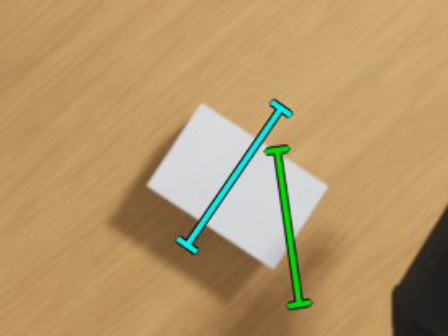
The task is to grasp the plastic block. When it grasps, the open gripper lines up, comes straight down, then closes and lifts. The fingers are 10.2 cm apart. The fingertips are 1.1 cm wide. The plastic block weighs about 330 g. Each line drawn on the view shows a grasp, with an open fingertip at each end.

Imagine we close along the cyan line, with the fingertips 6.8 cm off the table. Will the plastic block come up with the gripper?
No
